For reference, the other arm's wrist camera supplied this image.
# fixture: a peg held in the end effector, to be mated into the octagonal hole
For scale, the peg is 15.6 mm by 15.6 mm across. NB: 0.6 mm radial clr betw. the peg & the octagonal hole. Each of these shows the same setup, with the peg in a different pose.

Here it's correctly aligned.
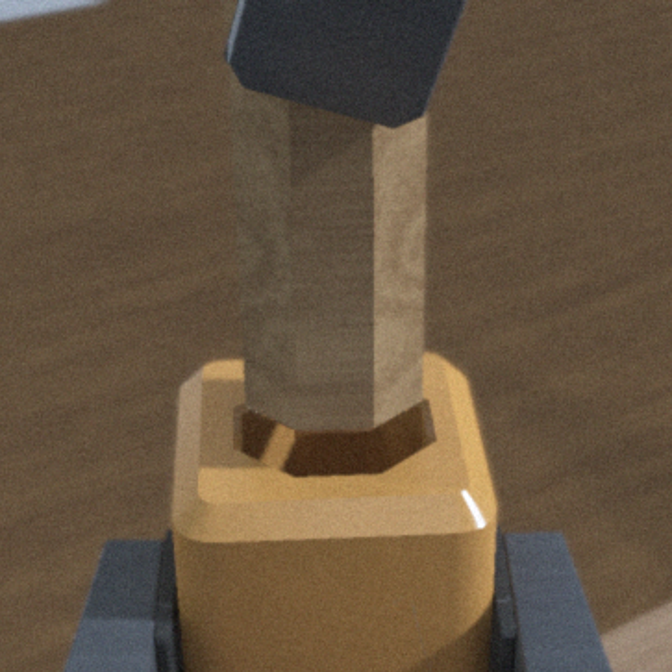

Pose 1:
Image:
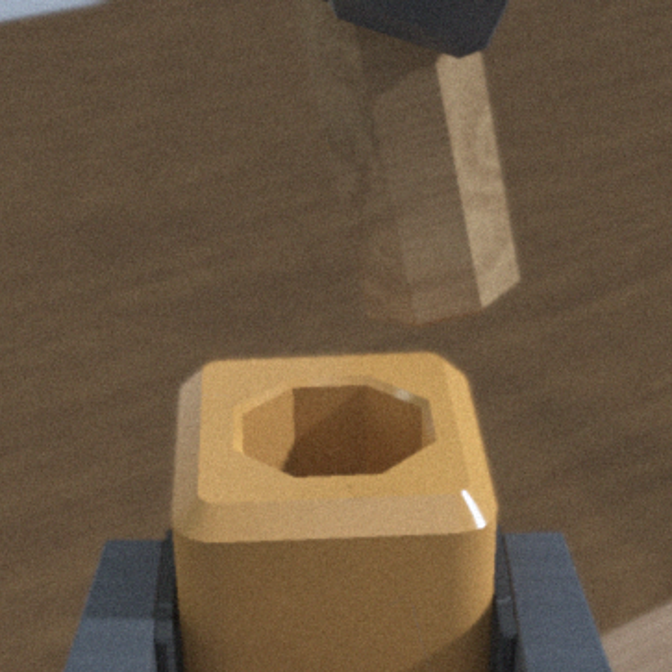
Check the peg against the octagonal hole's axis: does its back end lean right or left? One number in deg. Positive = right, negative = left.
-11
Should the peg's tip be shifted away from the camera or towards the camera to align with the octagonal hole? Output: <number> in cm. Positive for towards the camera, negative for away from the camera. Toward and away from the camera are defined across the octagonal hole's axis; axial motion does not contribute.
+2.42
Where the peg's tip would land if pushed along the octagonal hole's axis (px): [439, 306]
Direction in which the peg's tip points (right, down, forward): [0.23, 0.82, 0.52]

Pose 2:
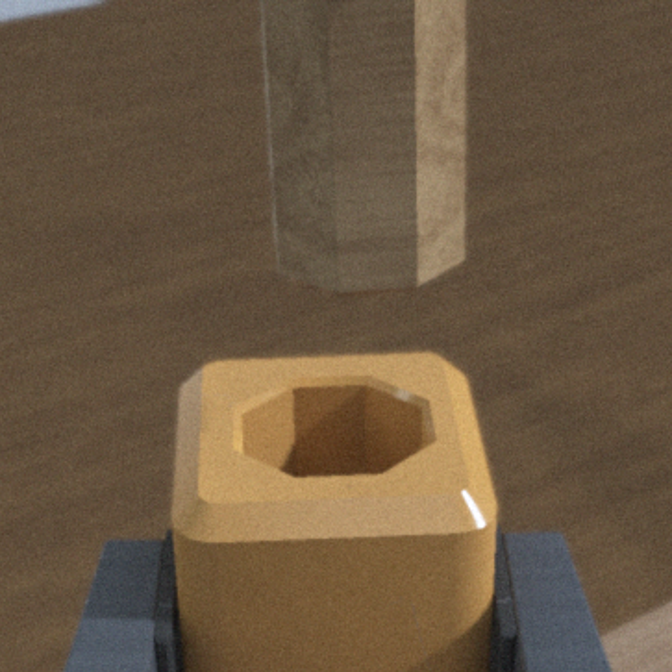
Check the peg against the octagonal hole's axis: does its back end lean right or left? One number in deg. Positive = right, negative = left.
-1
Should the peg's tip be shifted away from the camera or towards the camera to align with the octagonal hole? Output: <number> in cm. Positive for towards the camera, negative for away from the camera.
+0.02
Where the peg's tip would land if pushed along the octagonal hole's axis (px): [369, 422]
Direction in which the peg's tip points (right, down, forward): [0.06, 0.84, 0.54]

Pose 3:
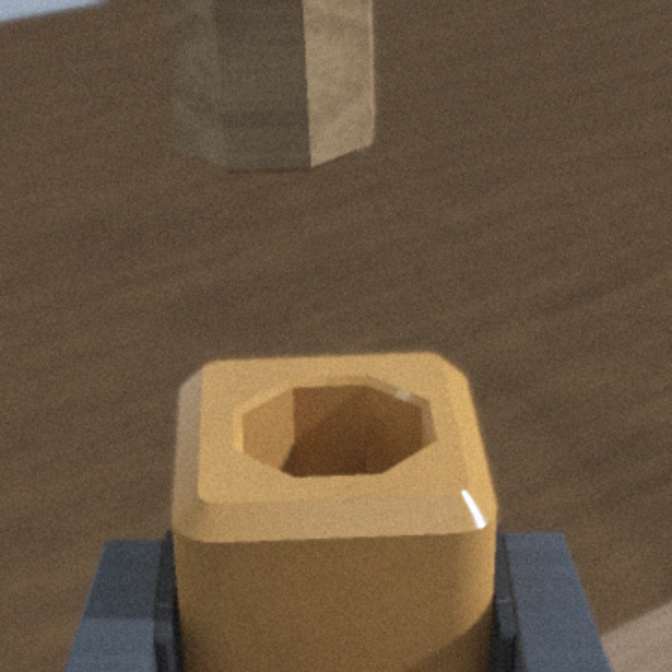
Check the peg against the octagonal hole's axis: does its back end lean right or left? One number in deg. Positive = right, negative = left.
-1
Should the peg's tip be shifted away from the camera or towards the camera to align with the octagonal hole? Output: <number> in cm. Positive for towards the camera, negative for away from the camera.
-0.22
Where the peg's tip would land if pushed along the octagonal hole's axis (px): [287, 437]
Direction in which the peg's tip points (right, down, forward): [0.06, 0.82, 0.57]

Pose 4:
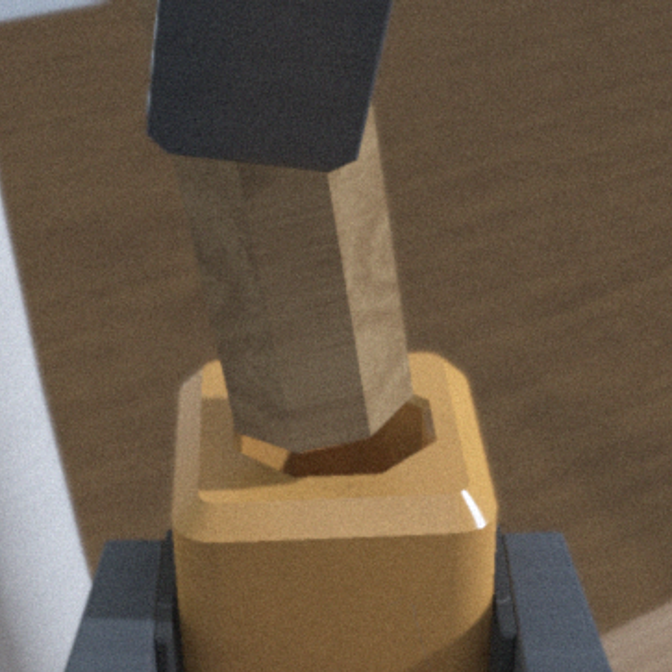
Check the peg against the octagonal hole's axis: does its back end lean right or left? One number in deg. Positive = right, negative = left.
-7
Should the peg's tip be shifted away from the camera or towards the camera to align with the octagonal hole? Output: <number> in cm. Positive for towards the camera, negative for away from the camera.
-0.32
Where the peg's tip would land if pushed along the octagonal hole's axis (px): [321, 442]
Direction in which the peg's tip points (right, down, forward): [0.17, 0.74, 0.65]
